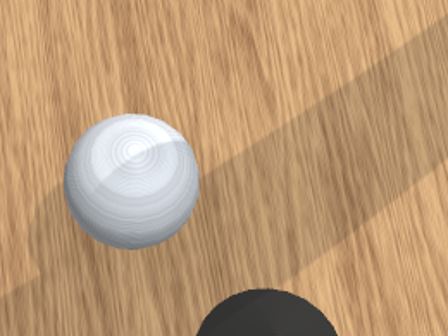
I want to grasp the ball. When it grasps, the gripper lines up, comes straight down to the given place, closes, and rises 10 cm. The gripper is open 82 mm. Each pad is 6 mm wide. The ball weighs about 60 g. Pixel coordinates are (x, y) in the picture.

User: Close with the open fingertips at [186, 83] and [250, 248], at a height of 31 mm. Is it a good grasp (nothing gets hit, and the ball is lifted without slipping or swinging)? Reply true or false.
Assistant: false
